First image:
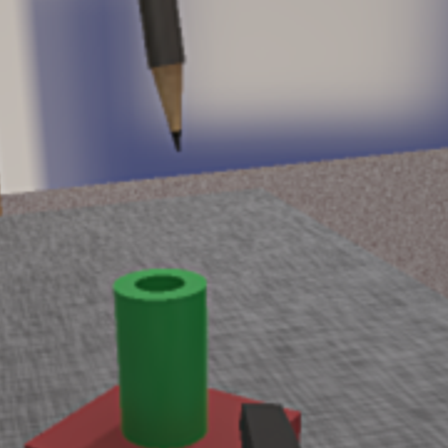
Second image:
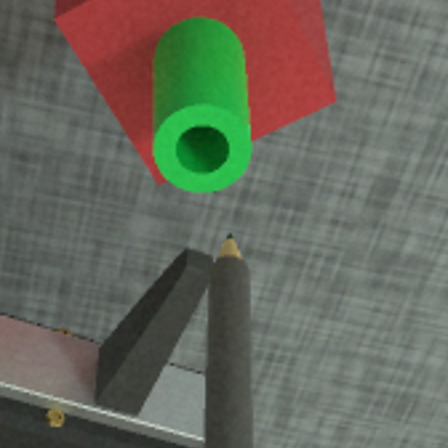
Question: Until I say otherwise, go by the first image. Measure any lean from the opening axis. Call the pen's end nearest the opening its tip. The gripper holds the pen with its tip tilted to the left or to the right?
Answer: The tip is tilted to the right.

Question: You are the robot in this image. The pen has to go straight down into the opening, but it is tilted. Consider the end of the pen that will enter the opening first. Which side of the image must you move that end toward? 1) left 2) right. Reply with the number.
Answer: 1

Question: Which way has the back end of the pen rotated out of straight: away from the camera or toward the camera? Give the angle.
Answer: Away from the camera, 8°

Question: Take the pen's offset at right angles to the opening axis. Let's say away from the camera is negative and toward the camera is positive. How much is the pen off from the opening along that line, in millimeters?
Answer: -1.2 mm

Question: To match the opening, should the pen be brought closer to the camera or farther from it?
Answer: Closer

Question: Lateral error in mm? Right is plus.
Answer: 4.5 mm
